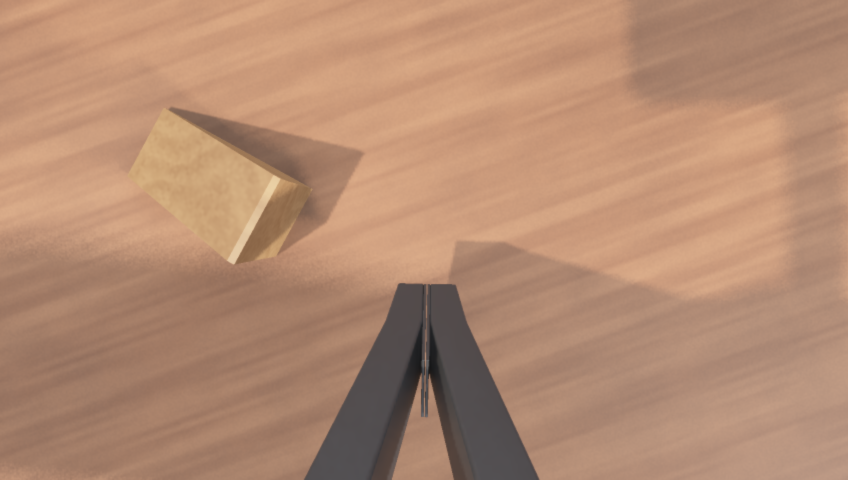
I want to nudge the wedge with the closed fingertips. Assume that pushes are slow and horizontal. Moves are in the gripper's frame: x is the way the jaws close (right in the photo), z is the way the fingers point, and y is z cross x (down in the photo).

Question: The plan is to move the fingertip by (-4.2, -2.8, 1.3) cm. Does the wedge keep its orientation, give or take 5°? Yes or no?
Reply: No

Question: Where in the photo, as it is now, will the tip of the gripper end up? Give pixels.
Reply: (269, 187)

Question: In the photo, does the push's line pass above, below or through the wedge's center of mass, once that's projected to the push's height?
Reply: Above it

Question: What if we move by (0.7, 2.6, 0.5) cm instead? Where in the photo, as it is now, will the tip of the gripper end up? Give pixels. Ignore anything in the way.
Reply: (449, 377)

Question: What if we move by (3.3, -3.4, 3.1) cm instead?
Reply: (545, 149)

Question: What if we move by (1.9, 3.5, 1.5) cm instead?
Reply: (486, 382)

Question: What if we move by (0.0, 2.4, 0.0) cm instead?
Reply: (425, 381)
